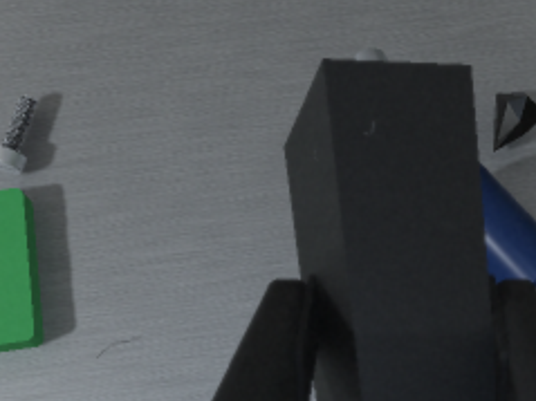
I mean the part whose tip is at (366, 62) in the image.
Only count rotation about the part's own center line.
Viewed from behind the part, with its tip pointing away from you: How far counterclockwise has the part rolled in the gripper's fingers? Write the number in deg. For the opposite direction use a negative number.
-16
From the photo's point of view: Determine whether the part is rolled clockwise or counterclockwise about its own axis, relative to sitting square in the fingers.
Clockwise
